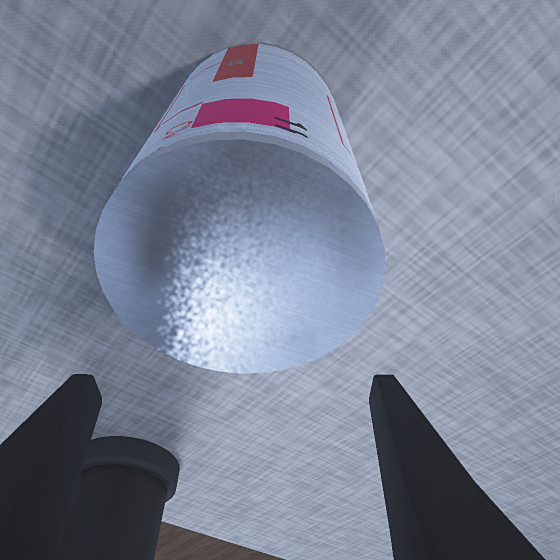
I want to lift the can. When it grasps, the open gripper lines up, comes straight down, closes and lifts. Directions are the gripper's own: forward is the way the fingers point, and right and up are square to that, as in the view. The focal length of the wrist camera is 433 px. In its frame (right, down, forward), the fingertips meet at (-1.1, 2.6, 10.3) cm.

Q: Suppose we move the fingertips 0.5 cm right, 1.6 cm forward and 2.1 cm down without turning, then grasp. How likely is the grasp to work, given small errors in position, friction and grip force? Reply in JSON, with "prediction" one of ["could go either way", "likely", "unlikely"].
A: {"prediction": "unlikely"}
